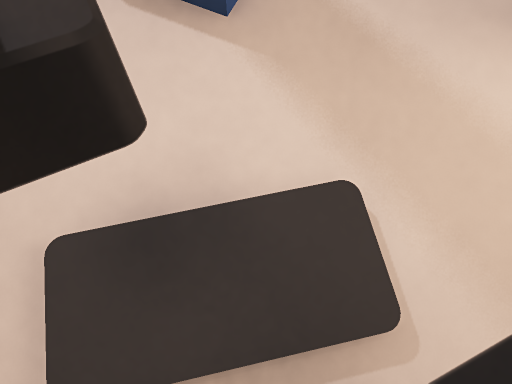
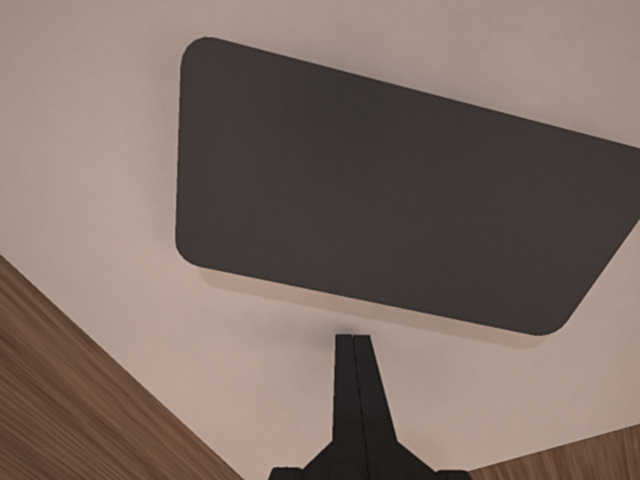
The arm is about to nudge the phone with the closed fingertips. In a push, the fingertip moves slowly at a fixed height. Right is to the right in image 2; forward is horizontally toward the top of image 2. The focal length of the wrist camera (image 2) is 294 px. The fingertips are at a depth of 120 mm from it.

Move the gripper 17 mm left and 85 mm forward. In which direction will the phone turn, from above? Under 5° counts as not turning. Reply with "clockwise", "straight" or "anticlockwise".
clockwise
